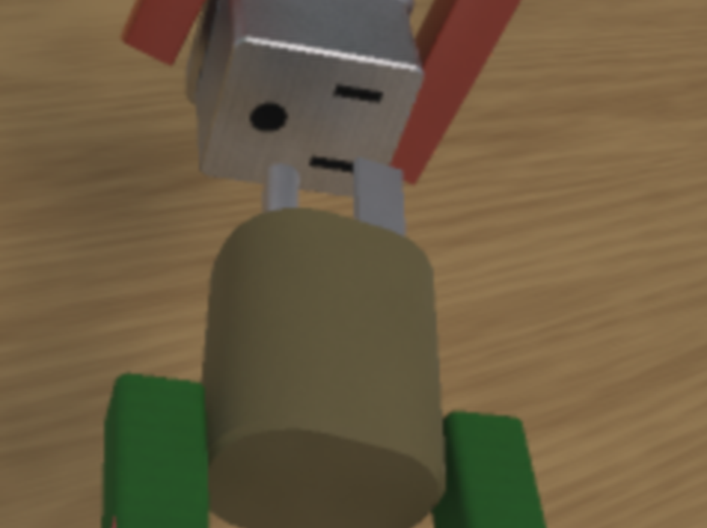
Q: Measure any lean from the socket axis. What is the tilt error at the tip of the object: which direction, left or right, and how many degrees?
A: Right, 6°
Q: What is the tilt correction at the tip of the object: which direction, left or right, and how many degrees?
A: Left, 6°
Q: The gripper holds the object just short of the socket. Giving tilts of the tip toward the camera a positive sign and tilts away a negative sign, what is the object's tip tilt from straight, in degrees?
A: +2°
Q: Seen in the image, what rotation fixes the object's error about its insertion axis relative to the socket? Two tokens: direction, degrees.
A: anticlockwise 7
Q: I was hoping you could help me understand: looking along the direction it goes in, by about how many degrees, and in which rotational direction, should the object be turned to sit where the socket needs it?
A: 7° counterclockwise
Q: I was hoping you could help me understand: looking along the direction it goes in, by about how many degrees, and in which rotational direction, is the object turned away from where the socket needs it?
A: 7° clockwise
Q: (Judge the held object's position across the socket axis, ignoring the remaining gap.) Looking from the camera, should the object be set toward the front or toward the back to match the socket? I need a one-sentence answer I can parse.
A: It should be set toward the front.
